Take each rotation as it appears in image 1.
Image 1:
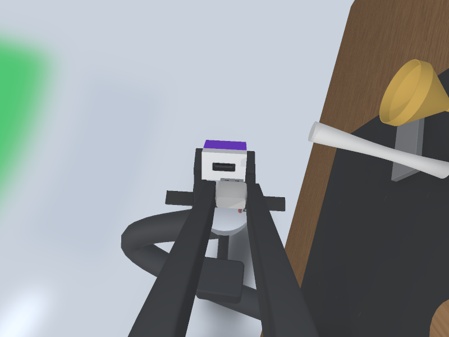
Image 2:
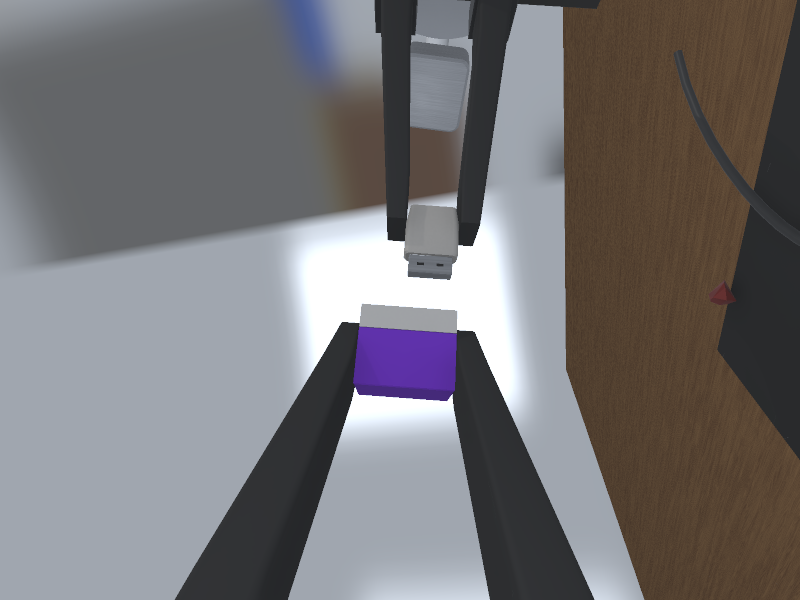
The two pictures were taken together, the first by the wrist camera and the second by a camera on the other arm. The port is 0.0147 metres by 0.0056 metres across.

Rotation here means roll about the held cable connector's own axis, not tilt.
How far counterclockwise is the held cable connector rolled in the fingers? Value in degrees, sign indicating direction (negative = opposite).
0
